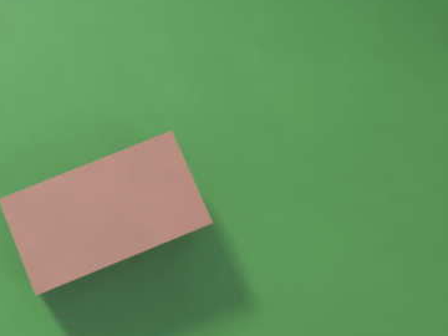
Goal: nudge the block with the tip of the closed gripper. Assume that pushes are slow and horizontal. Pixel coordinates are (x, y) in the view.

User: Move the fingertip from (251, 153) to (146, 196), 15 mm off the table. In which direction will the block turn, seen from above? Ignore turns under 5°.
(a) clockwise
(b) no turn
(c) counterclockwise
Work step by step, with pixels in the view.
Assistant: In the view, it goes mostly left.
The center of mass is at (102, 214).
The push's line passes through the center of mass.
Pushing left, through the center of mass, slides it with almost no turn.
Answer: b
